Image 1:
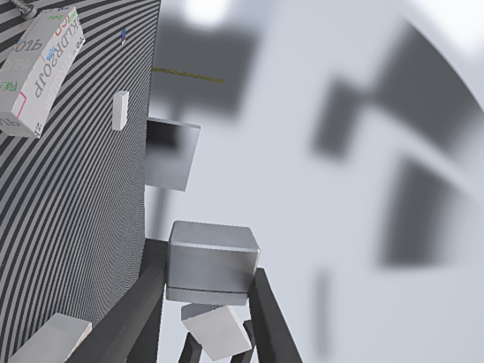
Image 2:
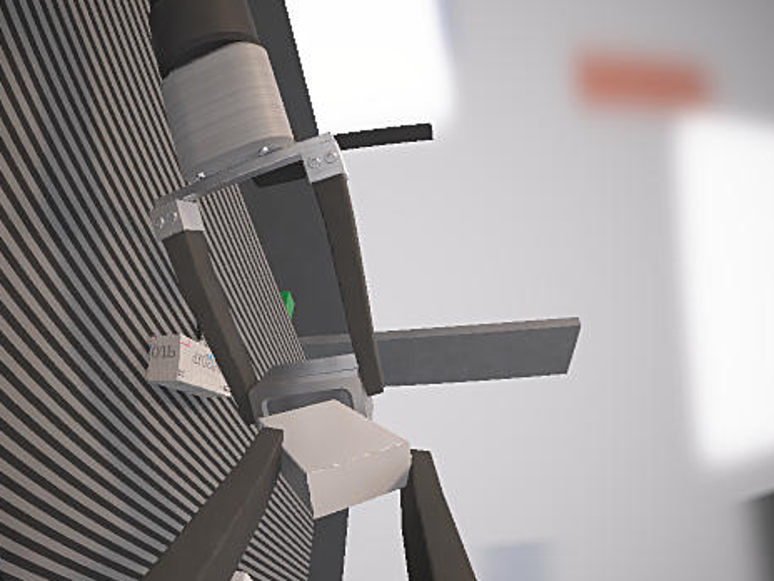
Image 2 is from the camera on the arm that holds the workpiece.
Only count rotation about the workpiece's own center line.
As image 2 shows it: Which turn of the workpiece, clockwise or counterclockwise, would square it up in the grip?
clockwise
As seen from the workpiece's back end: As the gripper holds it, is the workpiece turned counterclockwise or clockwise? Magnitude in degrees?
counterclockwise, 17°
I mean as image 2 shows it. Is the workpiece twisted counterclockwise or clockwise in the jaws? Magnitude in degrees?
counterclockwise, 17°
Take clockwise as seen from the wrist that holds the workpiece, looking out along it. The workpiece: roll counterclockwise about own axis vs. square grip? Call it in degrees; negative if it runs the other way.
17
